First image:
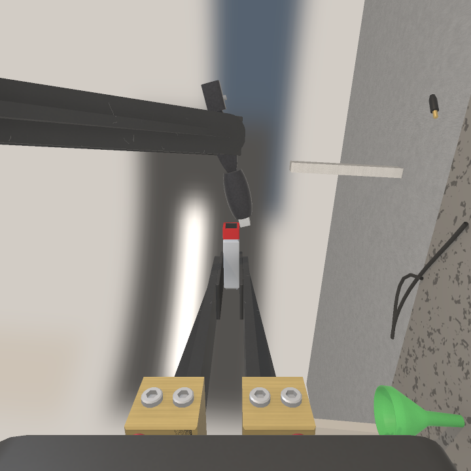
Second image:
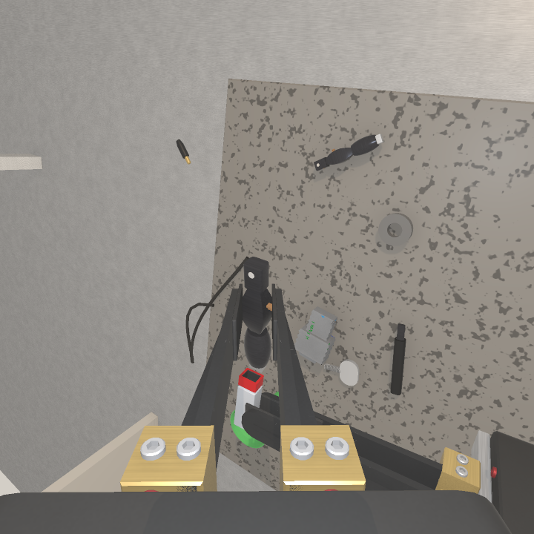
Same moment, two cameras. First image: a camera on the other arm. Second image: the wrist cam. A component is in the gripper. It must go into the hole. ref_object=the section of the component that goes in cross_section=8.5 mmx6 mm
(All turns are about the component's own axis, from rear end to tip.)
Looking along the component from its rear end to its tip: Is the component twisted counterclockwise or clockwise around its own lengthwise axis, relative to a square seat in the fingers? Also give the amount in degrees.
clockwise, 31°
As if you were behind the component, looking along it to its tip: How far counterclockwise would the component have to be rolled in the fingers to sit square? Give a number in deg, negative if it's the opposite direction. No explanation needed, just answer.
31
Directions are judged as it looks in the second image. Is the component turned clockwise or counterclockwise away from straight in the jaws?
clockwise
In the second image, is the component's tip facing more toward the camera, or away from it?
away
